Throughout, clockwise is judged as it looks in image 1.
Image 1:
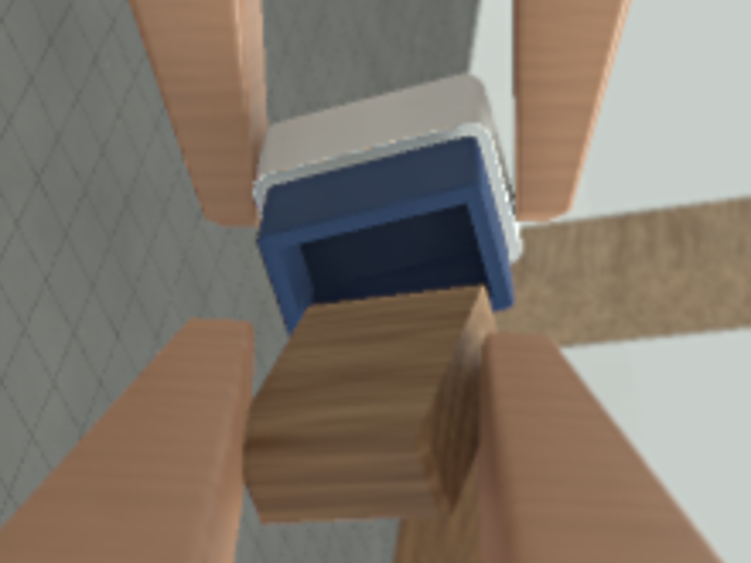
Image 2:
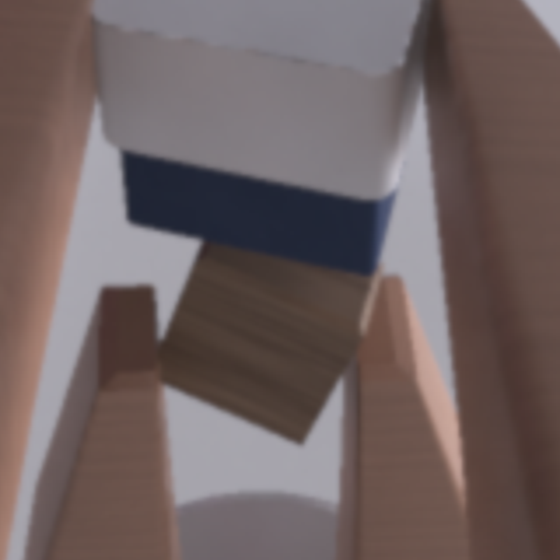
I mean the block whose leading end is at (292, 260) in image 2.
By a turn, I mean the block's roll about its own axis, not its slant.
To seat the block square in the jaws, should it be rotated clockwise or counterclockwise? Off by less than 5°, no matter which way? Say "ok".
clockwise
